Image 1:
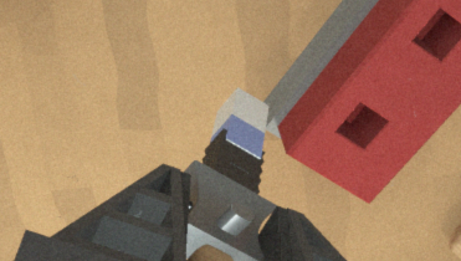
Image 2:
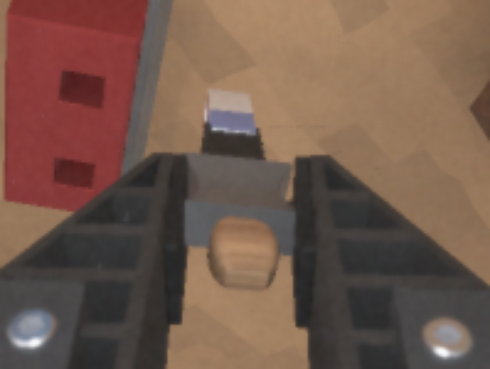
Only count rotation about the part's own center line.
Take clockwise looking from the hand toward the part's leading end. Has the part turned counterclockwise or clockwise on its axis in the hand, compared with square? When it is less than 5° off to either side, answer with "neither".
clockwise
